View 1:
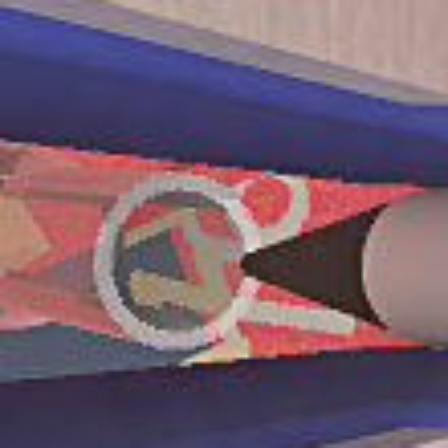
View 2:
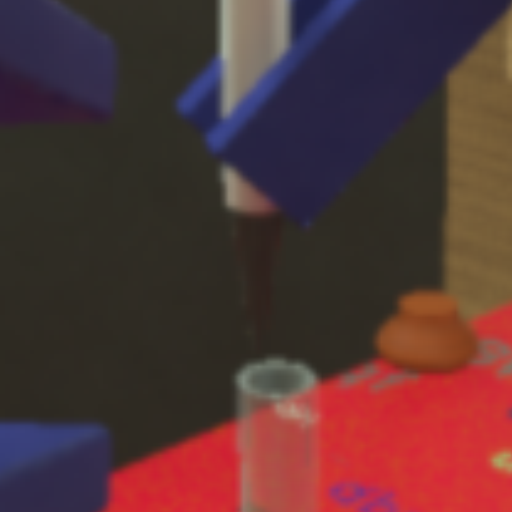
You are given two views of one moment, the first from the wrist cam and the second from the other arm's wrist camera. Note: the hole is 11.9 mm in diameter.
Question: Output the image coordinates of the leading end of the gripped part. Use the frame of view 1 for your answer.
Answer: (252, 264)
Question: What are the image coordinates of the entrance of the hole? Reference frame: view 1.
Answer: (180, 261)
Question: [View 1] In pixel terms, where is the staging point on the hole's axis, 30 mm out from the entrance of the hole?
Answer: (336, 286)
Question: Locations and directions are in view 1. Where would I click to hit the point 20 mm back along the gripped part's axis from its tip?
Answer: (362, 265)
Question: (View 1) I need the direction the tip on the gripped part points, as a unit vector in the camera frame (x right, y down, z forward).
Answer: [-0.56, 0.00, 0.83]
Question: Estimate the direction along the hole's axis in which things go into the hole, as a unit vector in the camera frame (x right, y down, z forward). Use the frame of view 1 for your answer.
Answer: [-0.56, -0.05, 0.83]
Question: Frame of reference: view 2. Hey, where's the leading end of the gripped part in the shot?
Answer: (258, 350)
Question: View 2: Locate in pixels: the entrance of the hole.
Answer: (276, 379)
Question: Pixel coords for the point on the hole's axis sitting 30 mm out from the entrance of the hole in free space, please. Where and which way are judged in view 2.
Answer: (273, 232)
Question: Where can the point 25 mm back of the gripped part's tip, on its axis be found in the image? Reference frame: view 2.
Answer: (257, 229)
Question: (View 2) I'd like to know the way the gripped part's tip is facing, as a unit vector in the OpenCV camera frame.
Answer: [0.05, 0.90, 0.43]
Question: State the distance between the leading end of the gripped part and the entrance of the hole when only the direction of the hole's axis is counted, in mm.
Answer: 6.9
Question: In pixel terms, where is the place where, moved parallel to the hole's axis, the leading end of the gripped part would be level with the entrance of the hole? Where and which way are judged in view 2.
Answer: (259, 383)
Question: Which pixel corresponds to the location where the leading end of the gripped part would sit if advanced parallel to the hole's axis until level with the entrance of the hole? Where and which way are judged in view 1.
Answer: (219, 259)
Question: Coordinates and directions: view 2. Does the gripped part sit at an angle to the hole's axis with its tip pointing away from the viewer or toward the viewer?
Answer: Away
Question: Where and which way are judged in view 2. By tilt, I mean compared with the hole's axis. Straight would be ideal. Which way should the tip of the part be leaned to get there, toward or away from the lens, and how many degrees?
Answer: Toward the lens, 3°
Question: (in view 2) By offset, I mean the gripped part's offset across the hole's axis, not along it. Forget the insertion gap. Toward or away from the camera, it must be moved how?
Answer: Away from the camera
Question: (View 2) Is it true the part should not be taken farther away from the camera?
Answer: No
